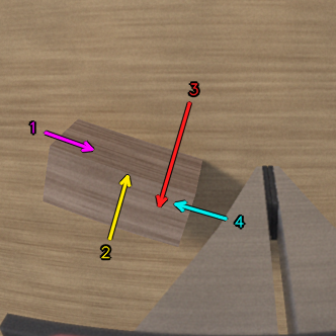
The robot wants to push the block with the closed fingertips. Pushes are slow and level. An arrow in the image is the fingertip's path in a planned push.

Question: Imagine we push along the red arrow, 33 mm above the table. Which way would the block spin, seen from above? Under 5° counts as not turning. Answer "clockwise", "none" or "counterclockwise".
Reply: clockwise
